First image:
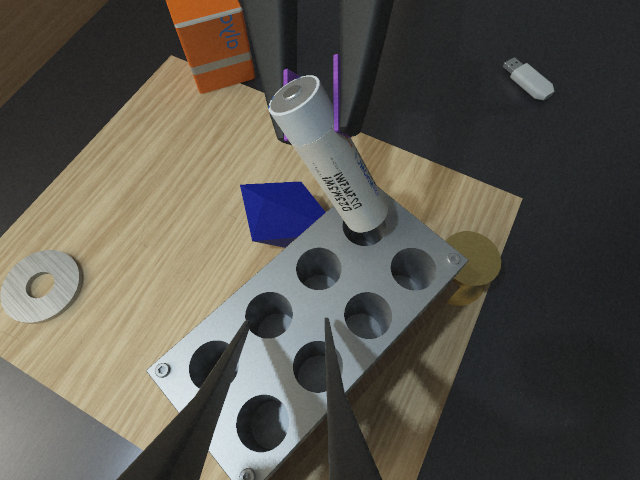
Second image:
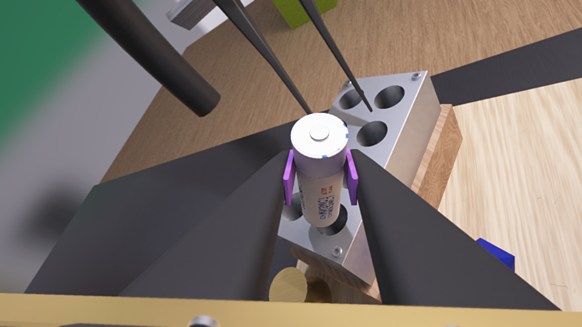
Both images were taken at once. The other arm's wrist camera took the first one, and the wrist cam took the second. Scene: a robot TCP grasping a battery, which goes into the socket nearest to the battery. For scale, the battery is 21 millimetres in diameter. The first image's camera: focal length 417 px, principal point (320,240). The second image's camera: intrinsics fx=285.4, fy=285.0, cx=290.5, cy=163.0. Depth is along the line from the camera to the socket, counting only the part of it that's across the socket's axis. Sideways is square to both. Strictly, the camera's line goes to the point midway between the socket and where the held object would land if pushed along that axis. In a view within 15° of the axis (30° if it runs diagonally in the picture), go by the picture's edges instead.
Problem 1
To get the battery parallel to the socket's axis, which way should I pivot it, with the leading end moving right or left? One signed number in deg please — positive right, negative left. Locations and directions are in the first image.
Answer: -29

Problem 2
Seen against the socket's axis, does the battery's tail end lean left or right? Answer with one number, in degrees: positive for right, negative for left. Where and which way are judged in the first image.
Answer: -29

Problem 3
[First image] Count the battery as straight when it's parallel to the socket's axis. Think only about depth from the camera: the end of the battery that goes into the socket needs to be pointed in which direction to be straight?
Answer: Away from the camera

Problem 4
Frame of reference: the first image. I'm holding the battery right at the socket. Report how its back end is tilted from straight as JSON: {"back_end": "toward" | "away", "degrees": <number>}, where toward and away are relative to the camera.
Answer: {"back_end": "away", "degrees": 9}
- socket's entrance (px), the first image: (364,226)
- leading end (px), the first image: (367,214)
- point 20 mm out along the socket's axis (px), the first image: (368,206)
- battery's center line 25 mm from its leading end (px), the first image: (345,179)
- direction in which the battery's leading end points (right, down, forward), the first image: [0.45, 0.57, 0.68]
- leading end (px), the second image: (320,209)
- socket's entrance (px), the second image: (331,218)
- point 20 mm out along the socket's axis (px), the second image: (313,203)
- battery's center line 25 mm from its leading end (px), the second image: (320,189)
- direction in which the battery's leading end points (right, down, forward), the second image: [0.09, 0.53, 0.84]
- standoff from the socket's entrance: 12.2 mm
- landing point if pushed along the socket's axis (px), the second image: (330,218)
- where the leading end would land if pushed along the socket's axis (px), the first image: (364,226)

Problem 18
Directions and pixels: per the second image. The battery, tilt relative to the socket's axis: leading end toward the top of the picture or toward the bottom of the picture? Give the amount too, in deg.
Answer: down, 17 degrees

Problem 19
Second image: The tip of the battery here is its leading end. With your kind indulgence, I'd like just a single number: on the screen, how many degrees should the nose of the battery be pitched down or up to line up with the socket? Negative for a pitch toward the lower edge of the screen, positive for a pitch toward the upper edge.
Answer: +17°
